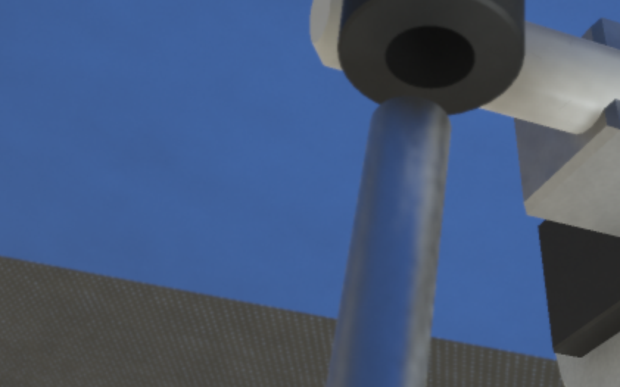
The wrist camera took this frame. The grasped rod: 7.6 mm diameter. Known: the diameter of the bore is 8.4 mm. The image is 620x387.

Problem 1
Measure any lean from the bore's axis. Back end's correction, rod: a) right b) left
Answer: a
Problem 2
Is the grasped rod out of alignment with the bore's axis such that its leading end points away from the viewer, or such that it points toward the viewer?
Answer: away
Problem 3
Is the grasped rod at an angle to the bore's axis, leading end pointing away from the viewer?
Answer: yes
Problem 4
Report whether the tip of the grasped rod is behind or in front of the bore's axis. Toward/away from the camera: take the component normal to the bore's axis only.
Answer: behind
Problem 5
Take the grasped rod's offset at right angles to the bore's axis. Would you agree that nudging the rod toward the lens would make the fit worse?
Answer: No
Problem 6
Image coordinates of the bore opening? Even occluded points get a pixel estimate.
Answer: (429, 58)
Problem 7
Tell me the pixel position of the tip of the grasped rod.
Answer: (411, 121)
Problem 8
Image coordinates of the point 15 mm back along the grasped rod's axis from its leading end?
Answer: (395, 237)
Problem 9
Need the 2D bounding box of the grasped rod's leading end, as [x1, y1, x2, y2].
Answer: [380, 97, 442, 144]
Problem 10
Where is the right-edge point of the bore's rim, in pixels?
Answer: (475, 60)
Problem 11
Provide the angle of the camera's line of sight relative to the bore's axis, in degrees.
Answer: 47
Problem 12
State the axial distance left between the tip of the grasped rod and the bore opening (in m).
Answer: 0.005
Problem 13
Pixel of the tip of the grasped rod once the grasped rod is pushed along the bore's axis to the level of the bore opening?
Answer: (414, 79)
